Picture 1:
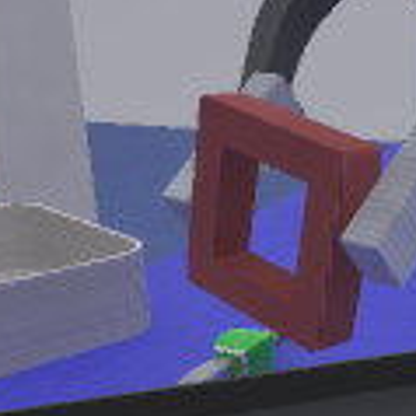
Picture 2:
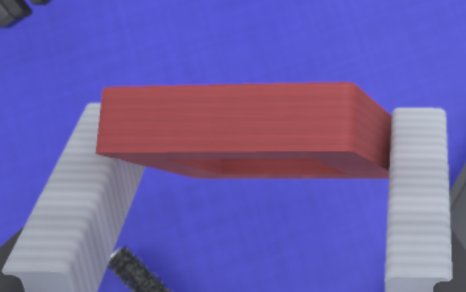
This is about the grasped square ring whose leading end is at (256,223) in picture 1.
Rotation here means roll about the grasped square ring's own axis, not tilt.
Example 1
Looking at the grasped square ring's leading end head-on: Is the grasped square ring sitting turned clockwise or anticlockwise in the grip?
clockwise
